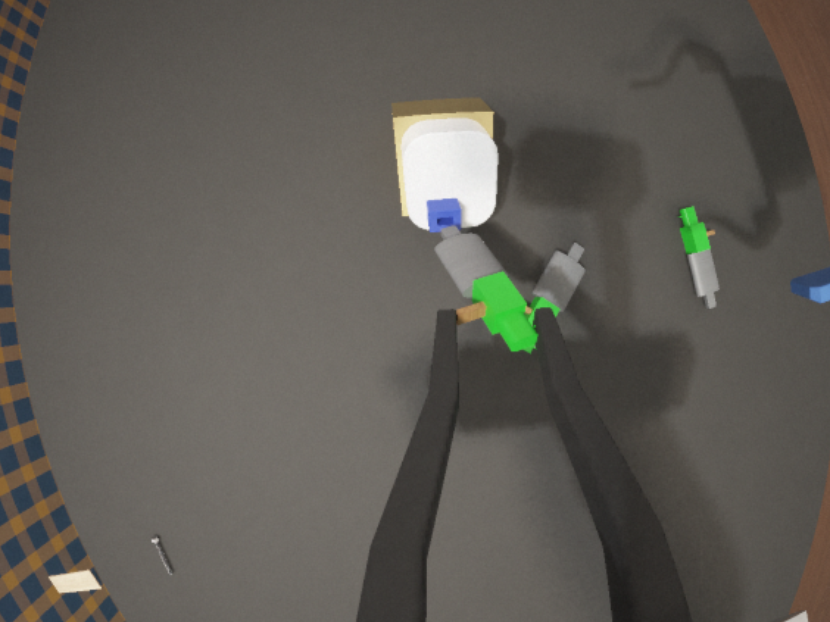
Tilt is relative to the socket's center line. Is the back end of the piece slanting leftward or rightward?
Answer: It slants rightward.
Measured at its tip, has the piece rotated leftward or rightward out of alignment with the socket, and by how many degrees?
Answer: Leftward, 14°
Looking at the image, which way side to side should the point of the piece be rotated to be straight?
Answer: Right
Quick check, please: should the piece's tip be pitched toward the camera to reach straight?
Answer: No
